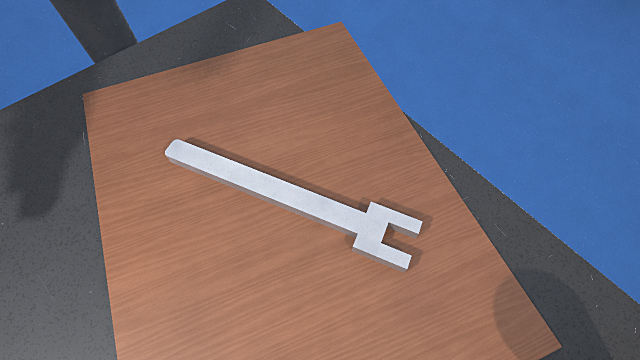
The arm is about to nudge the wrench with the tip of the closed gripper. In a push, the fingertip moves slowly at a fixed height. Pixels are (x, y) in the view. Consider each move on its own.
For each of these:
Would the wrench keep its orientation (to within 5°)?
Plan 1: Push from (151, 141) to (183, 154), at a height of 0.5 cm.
Yes
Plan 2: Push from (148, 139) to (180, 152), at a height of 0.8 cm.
Yes
